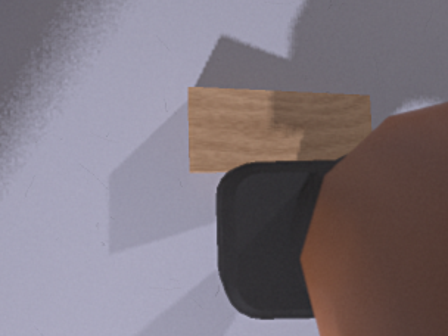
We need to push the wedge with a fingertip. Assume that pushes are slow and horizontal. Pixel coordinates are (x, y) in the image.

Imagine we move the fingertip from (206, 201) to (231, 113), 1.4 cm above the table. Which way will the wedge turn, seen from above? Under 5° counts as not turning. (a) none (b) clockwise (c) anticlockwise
b
